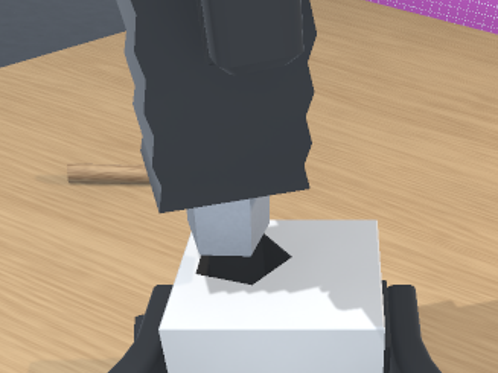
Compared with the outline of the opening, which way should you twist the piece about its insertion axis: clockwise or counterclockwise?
Twist it clockwise.

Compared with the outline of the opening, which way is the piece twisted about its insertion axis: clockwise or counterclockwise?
It's twisted counterclockwise.

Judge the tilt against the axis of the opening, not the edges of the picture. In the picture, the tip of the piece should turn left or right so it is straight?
right

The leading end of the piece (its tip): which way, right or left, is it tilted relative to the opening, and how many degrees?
Left, 3°

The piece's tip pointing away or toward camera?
away

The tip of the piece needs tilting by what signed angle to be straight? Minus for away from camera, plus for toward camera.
+9°

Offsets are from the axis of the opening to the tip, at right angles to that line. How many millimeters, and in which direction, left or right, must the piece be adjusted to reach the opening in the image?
2 mm, right
